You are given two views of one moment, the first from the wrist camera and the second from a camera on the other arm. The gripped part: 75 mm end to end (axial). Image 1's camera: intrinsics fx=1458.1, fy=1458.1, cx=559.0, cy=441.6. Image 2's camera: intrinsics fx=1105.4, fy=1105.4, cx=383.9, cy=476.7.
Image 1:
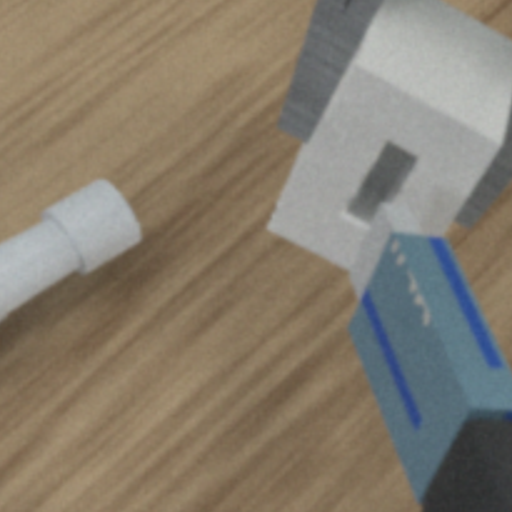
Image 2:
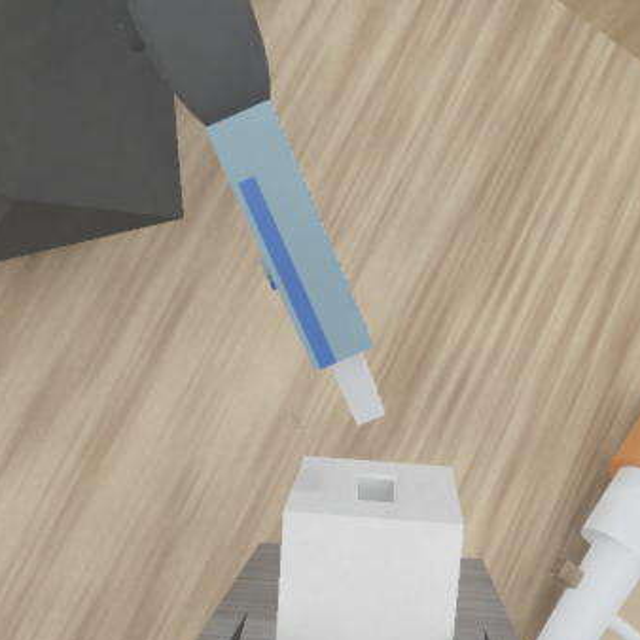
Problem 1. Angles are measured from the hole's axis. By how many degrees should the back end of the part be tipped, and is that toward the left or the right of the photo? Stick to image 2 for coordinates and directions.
27°, toward the right.

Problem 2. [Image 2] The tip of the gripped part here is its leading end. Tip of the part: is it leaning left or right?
Right.

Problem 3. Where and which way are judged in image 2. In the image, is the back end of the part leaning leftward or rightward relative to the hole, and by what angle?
Leftward, 27°

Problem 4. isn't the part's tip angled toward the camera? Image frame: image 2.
no

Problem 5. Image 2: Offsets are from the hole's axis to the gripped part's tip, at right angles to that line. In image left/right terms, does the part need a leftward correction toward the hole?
No

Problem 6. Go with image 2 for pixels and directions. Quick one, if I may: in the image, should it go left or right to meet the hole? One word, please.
right
